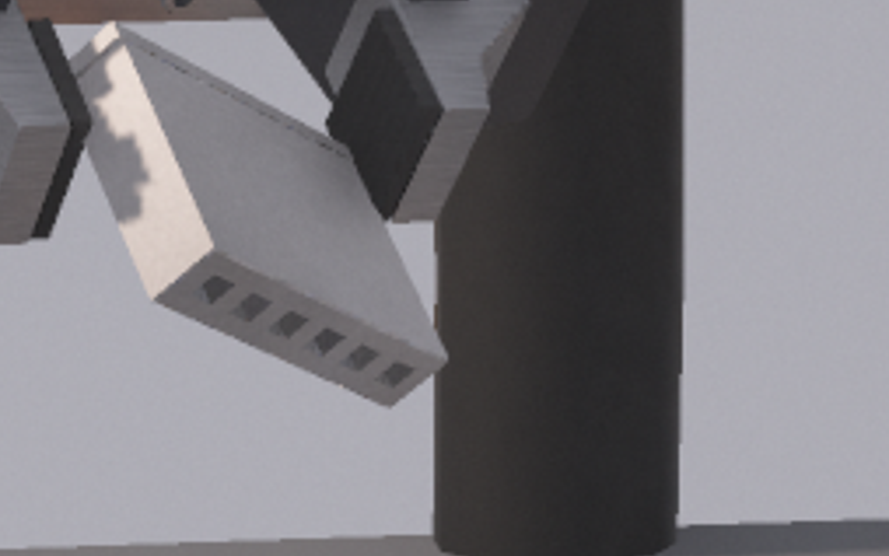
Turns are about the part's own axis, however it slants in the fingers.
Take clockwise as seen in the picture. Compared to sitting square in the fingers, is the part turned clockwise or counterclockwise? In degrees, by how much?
Clockwise, 31°
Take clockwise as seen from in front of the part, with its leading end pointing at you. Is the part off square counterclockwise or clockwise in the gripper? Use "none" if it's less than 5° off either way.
Clockwise
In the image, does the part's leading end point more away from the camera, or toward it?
Toward
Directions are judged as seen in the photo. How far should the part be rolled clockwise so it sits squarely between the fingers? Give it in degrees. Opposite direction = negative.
-31
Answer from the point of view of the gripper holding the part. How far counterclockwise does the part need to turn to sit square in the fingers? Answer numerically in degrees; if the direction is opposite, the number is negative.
-31
